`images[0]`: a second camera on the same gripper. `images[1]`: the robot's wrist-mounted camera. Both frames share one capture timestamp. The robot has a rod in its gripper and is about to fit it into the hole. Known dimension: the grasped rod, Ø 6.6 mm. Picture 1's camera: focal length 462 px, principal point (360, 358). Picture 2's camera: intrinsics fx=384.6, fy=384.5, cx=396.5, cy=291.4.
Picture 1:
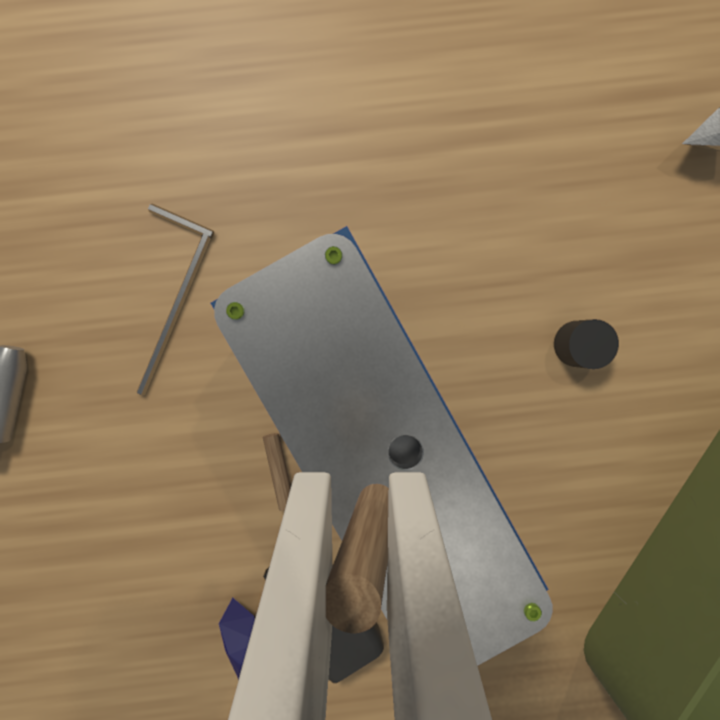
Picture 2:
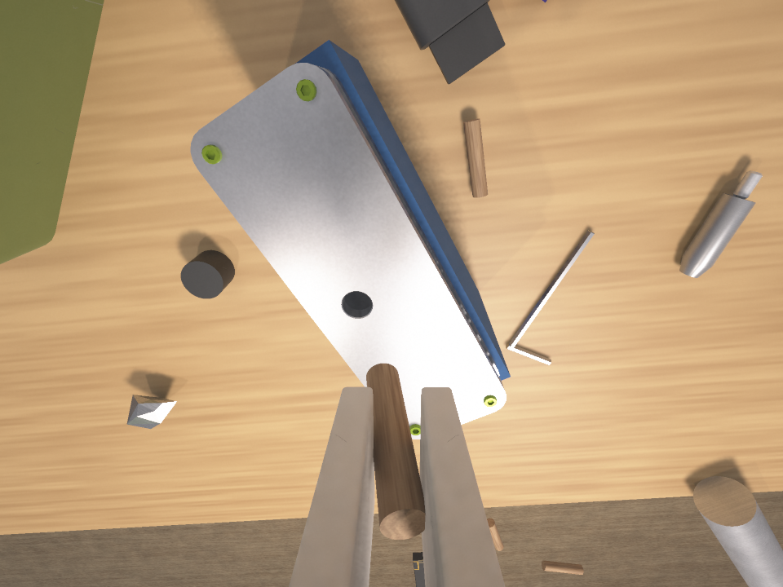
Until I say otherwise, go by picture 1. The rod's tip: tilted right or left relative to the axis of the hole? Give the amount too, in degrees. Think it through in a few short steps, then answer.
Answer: Tip at (377, 502)
30 mm back along its center line: (351, 600)
If it were straight, that would be at (391, 600)
The difference has a component of 38.4 px left
At about 9.09 px/mm, that's 38.4 / 9.09 = 4.2 mm
Its back end leans asin(4.2 / 30) = 8° that way, so its tip points right
Answer: right, 8°

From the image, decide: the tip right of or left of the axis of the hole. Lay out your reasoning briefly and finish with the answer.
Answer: Tip at (377, 502), hole at (405, 452)
Gap along the axis ≈ 31.1 mm
Pushed straight in, it lands at (370, 456)
Its miss has a component of 35.2 px left
Scale that way ≈ 4.13 px/mm
Offset = 35.2 / 4.13 = 8.5 mm
Answer: left
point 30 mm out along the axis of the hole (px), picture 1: (425, 494)
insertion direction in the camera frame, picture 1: [-0.02, -0.05, 1.00]
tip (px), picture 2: (382, 376)
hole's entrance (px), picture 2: (357, 305)
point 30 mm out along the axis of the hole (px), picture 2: (341, 376)
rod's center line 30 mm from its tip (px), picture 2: (403, 519)
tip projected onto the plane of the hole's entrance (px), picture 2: (388, 302)

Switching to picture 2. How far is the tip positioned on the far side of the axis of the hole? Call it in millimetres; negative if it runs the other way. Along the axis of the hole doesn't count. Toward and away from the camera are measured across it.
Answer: -2.3

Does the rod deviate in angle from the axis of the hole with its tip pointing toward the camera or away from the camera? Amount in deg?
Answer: away, 2°

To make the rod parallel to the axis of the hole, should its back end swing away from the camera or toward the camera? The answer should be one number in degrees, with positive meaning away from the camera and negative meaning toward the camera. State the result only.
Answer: 2
